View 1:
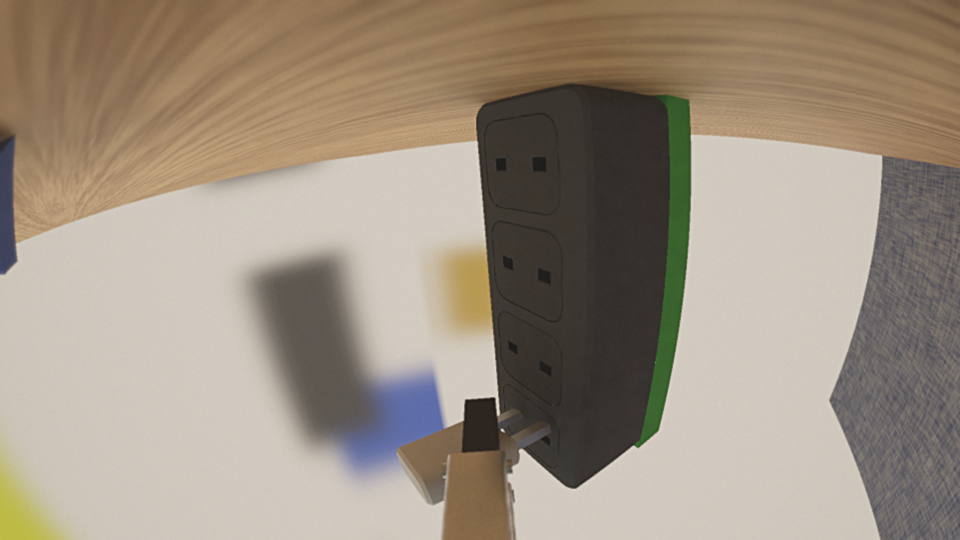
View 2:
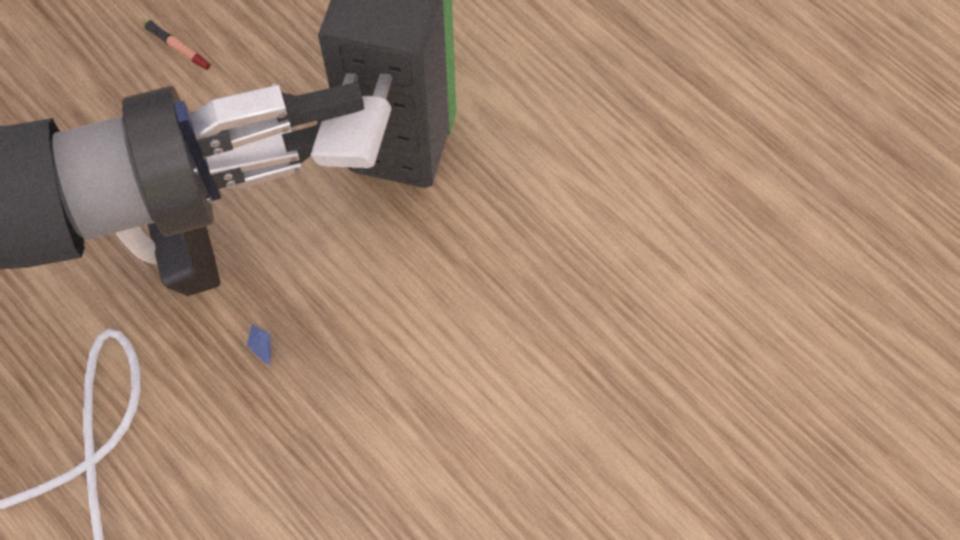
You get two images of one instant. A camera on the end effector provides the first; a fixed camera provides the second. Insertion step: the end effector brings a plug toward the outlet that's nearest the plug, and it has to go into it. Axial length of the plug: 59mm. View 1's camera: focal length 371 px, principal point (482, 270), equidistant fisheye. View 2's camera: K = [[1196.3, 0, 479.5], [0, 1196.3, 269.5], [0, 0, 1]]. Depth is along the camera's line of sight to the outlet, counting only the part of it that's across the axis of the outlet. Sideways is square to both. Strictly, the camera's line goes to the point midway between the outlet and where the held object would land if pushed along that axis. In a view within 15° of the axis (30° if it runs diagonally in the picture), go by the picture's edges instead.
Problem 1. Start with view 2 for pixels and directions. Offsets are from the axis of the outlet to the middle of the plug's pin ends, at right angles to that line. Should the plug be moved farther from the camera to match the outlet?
No
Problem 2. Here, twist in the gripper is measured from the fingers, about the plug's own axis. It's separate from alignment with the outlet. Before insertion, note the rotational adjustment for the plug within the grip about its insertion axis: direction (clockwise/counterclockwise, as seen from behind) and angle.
Clockwise, 18°
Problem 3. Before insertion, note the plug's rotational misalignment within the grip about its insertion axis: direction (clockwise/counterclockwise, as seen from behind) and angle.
Counterclockwise, 18°
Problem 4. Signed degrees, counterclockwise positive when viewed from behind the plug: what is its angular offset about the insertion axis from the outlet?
+18
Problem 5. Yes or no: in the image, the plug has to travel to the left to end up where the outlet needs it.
No
